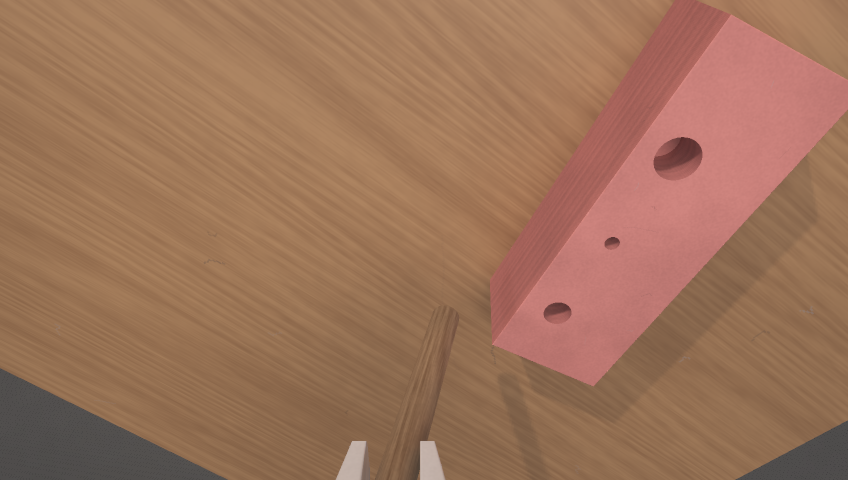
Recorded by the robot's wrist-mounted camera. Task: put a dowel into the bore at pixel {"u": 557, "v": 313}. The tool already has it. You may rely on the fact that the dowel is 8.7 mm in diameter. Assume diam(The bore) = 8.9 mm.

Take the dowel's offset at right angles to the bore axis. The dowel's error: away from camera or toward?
Toward the camera.
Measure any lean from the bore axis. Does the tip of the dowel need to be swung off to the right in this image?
No.
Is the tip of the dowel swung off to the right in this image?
Yes.
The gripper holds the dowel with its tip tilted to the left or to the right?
The tip is tilted to the right.
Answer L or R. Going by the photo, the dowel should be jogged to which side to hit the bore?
R
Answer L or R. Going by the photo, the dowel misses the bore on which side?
L
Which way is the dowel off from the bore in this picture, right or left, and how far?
Left, 35 mm
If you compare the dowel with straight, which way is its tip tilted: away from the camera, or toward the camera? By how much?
Away from the camera, 6 degrees
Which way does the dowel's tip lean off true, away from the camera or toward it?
Away
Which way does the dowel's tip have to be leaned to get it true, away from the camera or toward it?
Toward
